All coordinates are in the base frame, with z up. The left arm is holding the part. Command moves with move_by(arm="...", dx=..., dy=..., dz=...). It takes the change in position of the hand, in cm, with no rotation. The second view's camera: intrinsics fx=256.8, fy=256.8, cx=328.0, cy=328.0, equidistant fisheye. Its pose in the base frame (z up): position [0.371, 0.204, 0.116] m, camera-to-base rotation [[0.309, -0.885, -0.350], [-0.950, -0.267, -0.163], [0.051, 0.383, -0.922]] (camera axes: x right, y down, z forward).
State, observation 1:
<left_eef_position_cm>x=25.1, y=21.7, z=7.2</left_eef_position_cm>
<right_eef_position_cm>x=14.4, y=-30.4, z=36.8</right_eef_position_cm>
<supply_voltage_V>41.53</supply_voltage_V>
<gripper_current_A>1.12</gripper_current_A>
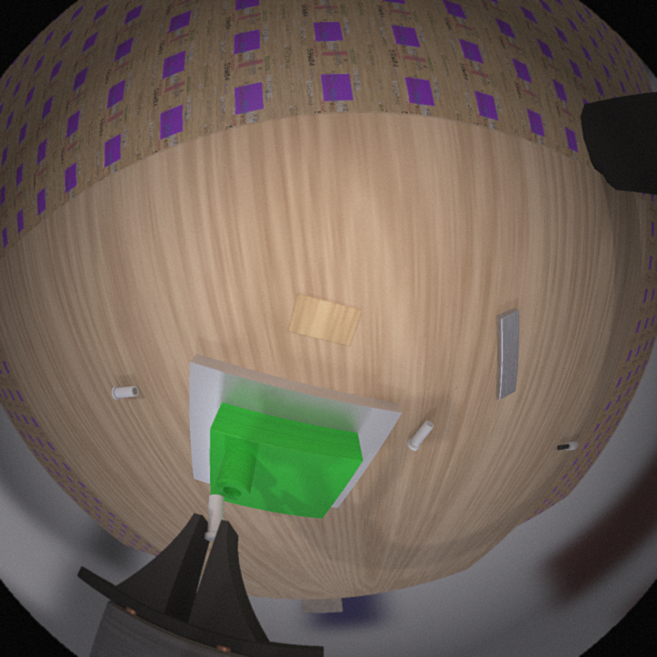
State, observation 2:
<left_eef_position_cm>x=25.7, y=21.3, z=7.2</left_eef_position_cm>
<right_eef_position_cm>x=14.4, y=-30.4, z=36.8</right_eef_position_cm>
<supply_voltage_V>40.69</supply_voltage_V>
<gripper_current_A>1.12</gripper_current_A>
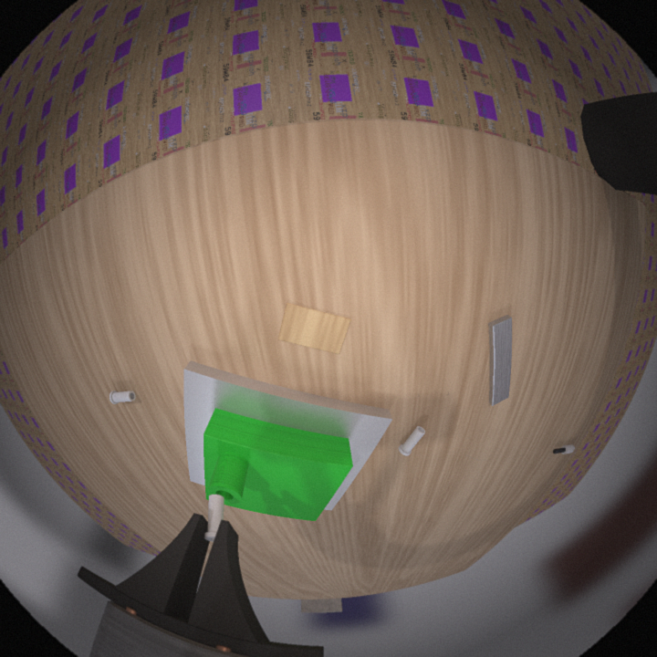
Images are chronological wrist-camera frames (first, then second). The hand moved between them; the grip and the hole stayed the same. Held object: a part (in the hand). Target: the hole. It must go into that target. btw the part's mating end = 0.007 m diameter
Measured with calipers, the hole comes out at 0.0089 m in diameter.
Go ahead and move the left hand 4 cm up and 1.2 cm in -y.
move_by(arm="left", dx=0.0, dy=-1.2, dz=4.0)
